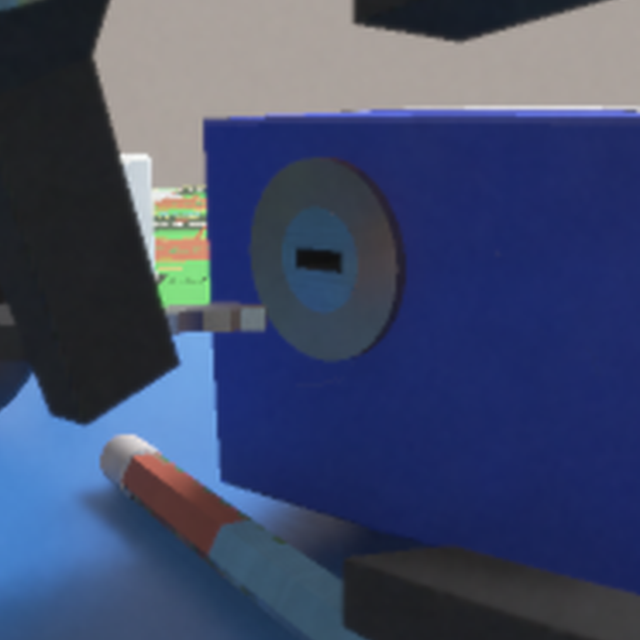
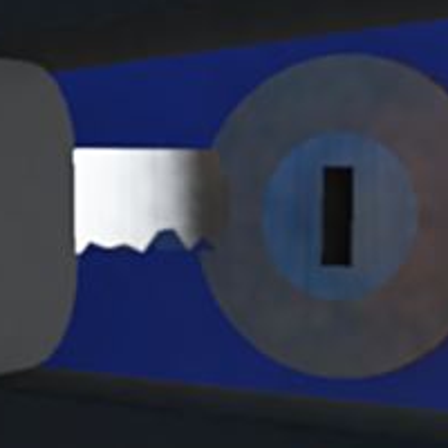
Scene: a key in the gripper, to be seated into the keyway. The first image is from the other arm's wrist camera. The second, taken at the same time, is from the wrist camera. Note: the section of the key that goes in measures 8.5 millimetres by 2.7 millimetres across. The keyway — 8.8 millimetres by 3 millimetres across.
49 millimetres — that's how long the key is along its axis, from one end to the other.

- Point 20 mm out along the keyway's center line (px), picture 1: (206, 279)
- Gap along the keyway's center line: 10.5 mm
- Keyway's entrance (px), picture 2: (337, 216)
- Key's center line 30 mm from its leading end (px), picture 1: (76, 326)
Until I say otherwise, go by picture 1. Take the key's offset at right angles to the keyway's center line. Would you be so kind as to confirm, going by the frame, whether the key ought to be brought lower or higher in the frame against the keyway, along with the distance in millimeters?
Higher, 5.8 mm
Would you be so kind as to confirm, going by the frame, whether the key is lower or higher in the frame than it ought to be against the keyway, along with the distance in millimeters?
Lower, 5.8 mm
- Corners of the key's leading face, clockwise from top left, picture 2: (200, 186), (230, 186), (230, 216), (200, 216)
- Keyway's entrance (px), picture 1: (319, 260)
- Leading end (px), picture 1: (259, 315)
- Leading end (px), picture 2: (215, 201)
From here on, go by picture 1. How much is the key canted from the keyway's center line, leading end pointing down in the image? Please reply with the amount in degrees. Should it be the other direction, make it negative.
6
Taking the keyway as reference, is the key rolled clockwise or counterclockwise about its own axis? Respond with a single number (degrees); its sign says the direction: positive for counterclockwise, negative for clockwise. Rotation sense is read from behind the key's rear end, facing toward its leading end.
0
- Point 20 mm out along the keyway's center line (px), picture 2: (224, 209)
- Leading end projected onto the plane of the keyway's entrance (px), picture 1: (315, 303)
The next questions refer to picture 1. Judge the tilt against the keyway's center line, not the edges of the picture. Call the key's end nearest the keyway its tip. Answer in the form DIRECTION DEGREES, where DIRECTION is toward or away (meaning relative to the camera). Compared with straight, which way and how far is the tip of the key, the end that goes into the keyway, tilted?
away 5
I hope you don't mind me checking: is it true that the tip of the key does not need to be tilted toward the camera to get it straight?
No
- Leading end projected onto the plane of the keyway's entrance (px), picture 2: (273, 205)
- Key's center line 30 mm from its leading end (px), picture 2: (46, 212)
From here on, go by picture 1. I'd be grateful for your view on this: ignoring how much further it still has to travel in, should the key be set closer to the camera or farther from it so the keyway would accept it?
closer
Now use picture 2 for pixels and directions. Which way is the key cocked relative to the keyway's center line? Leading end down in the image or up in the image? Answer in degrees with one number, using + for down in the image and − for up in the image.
-3
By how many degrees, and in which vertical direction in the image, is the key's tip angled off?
3° up
